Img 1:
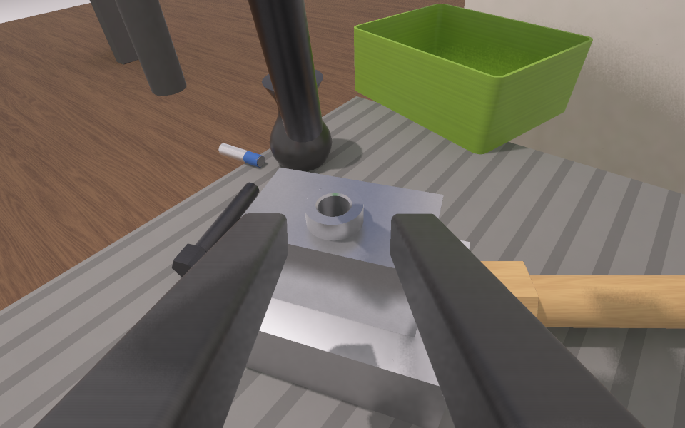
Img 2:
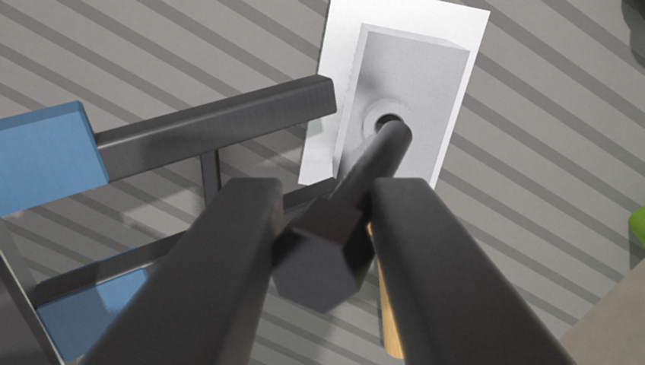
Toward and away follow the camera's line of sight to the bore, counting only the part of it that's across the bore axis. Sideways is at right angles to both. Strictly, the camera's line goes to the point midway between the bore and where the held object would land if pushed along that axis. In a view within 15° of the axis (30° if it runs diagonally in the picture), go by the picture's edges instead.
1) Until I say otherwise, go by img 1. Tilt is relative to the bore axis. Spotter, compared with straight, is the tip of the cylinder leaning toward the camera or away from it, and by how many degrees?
Away from the camera, 19°
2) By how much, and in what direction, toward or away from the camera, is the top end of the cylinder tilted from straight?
19° toward the camera
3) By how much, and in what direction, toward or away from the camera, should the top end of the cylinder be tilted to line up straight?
19° away from the camera
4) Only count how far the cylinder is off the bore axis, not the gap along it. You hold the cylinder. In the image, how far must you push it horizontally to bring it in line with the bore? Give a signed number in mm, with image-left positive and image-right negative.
-7.3 mm
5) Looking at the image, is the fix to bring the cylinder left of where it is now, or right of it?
The fix is to bring it right.
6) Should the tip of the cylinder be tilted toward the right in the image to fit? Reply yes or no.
no
